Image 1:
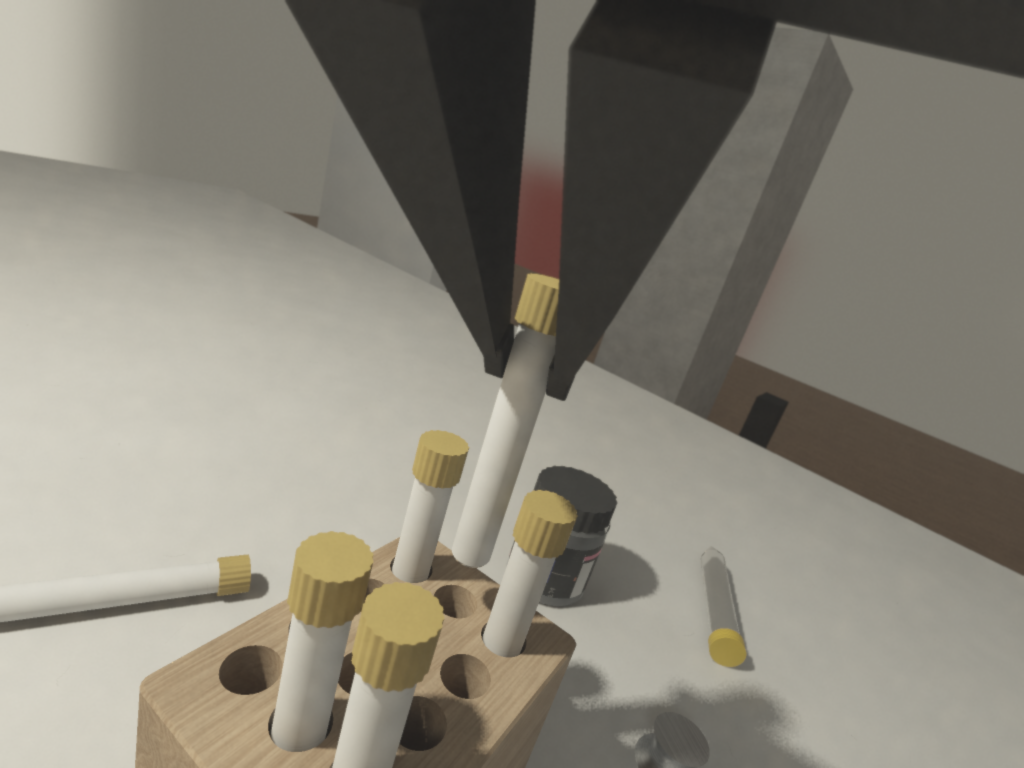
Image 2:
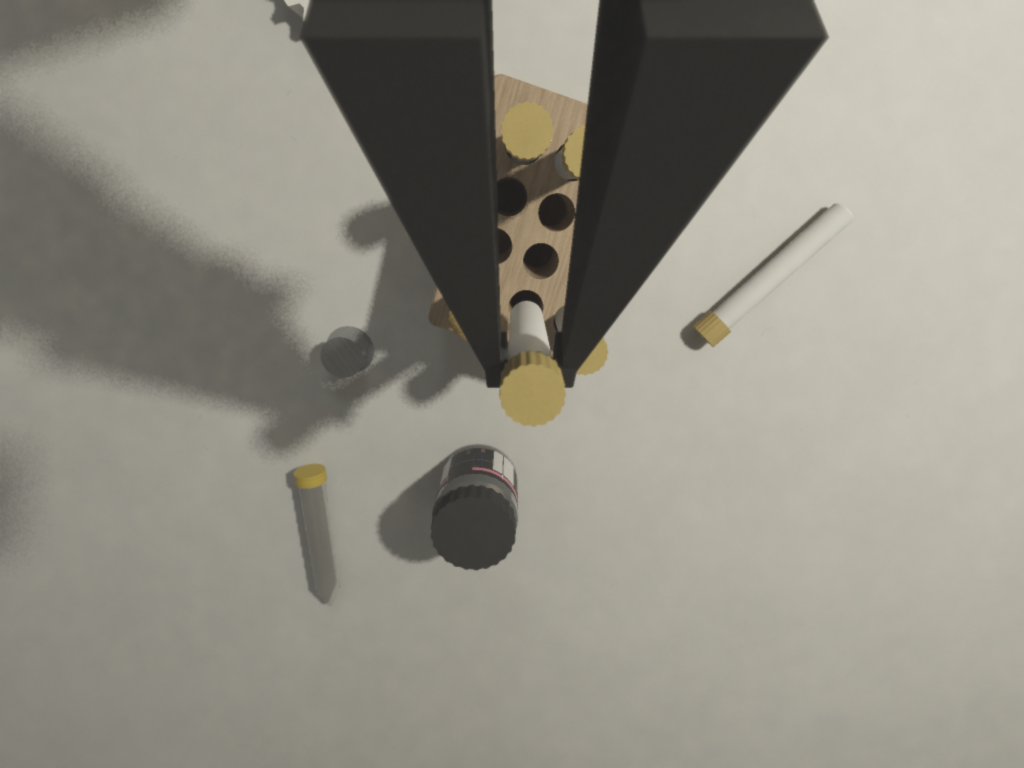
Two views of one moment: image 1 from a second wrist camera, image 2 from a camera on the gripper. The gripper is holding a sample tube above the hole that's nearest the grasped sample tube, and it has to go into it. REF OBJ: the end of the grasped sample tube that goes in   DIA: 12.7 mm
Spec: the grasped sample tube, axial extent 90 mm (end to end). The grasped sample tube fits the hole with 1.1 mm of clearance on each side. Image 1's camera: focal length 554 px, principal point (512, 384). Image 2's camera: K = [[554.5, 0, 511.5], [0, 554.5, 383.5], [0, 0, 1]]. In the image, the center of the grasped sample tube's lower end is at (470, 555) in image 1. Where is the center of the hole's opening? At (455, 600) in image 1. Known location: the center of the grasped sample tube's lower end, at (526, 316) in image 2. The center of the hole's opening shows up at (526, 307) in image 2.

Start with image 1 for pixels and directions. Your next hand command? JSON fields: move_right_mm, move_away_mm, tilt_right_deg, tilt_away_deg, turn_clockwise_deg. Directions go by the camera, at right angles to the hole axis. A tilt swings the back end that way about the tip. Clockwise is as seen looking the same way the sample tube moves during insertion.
{"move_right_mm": -0.3, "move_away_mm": 0.0, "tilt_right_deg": 0, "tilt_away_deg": 0, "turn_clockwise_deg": 0}

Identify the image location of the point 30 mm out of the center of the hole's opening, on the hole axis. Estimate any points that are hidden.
(478, 527)

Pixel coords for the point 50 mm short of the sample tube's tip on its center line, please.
(513, 418)

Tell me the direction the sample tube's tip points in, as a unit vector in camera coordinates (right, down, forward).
[-0.28, 0.90, 0.34]

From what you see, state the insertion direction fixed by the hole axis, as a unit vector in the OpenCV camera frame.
[-0.27, 0.90, 0.34]

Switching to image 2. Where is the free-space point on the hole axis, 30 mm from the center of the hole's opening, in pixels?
(527, 322)

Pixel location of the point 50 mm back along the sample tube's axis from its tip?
(529, 350)

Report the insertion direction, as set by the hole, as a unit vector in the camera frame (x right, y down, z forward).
[0.00, -0.33, 0.95]

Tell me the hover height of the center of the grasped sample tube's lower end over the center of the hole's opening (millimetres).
19.2 mm

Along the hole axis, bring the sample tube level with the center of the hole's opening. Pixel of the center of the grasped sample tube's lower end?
(525, 307)

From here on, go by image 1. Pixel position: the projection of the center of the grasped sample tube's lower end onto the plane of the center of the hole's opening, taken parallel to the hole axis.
(456, 601)
